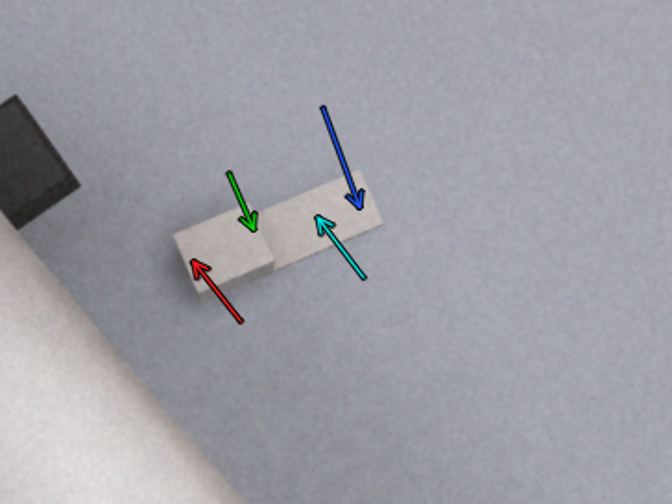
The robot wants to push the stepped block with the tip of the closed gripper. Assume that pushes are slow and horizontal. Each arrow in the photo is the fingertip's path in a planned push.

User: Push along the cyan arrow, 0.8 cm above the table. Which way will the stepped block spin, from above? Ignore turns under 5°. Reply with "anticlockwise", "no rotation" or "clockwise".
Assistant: anticlockwise

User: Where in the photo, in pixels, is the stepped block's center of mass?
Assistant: (246, 246)

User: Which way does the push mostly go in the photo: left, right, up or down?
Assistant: up

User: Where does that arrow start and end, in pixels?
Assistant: From (363, 278) to (317, 217)
